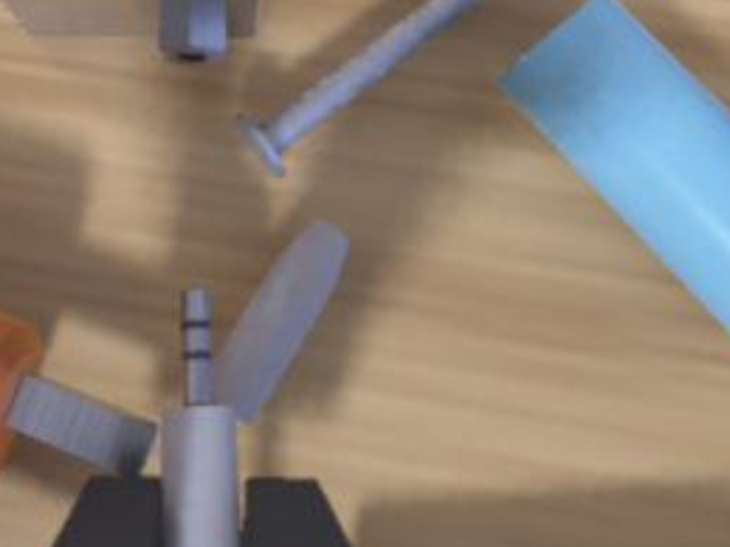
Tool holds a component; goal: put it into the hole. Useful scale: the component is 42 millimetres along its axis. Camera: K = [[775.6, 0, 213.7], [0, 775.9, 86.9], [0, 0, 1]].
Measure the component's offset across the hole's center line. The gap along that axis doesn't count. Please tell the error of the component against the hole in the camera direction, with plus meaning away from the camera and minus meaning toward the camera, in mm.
-3.0 mm
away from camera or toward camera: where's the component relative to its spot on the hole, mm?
toward camera, 3.0 mm
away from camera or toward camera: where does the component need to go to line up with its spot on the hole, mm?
away from camera, 3.0 mm
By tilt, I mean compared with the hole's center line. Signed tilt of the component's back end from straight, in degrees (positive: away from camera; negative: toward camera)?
-12°
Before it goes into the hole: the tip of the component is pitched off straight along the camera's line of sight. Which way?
Away from the lens
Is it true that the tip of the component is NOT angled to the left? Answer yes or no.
no
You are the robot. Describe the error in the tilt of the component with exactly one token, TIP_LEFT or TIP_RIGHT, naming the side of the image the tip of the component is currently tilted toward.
TIP_LEFT
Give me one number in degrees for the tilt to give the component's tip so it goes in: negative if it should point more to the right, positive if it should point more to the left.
-3°
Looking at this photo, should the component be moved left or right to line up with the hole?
It should be moved left.
